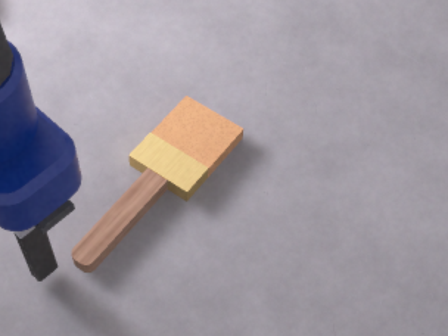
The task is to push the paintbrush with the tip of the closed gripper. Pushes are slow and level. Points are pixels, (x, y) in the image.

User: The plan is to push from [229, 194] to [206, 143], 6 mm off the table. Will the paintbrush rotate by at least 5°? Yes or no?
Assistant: Yes
